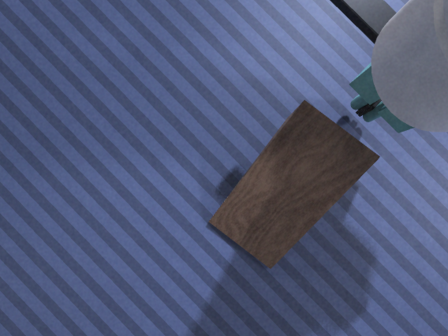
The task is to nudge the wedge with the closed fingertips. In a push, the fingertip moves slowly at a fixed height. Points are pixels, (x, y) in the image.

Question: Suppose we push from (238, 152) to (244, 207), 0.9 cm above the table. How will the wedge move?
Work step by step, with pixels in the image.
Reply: In the image, it goes mostly down.
The center of mass is at (295, 176).
The push's line passes left of the center of mass.
Pushing down, left of the center of mass, turns it counterclockwise.
Answer: It slides, and turns counterclockwise by about 25° (seen from above).
